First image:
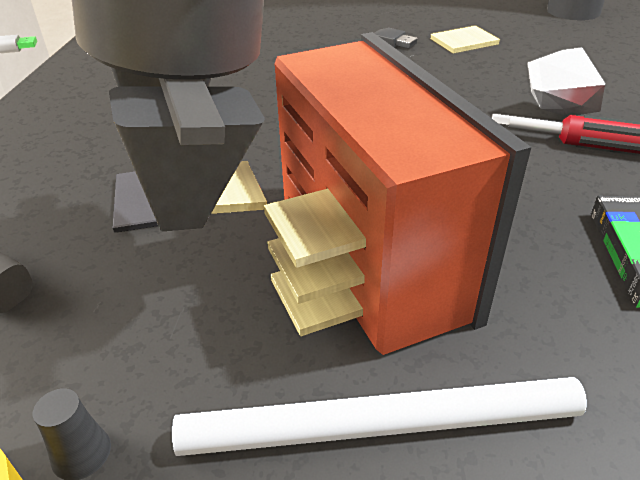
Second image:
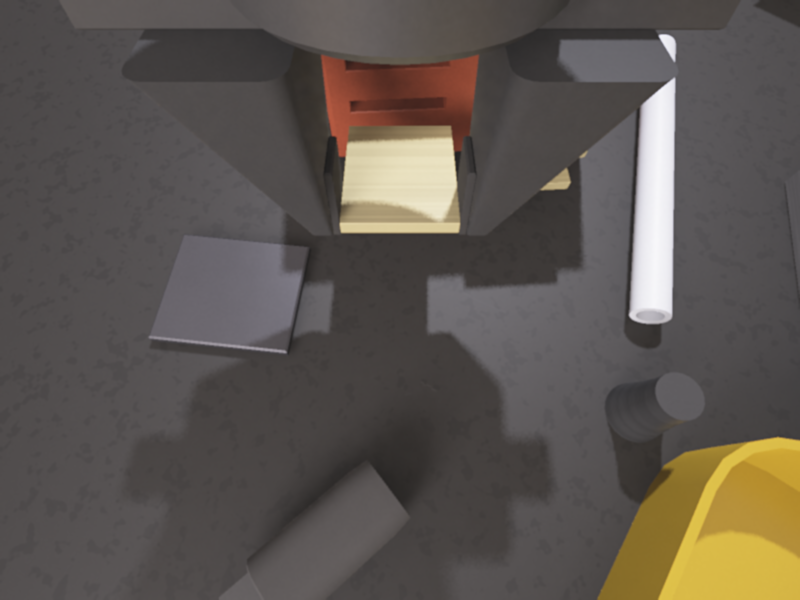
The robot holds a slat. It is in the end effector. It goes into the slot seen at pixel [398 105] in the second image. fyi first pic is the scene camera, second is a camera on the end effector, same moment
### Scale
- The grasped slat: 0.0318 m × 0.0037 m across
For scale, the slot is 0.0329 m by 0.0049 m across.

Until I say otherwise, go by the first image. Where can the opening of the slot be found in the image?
(300, 189)
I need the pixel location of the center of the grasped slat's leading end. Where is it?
(256, 184)
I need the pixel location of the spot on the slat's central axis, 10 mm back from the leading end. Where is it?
(232, 185)
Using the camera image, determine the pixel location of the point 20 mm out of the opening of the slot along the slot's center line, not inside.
(255, 200)
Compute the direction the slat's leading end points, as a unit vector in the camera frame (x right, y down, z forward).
[0.93, -0.09, 0.35]
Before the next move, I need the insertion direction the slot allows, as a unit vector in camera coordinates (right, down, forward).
[0.92, -0.27, 0.29]
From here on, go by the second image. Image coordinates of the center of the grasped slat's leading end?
(400, 130)
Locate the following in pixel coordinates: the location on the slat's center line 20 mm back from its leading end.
(400, 173)
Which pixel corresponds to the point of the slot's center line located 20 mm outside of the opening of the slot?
(401, 150)
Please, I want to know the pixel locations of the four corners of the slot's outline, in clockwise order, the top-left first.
(350, 101), (445, 97), (444, 108), (351, 112)
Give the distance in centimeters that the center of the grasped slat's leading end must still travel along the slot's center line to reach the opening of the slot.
1.88 cm
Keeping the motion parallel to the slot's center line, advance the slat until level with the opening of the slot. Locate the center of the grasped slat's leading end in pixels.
(396, 87)
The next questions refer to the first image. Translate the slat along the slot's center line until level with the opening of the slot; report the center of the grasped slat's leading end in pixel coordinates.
(298, 173)
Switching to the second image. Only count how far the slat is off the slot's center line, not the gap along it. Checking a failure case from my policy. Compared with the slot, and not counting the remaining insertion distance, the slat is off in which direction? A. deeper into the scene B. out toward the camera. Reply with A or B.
B
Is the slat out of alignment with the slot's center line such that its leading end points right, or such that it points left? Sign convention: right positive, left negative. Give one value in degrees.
+3
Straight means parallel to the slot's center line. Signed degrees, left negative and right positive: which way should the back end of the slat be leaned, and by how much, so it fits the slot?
+3°
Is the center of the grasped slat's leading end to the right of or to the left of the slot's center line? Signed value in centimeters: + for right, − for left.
0.00
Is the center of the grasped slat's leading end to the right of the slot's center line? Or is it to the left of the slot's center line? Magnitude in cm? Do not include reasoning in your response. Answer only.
0.00 cm
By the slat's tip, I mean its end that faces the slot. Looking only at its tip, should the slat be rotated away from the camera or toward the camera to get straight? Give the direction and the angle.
Toward the camera, 10°
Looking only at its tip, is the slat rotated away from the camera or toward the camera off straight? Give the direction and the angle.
Away from the camera, 10°
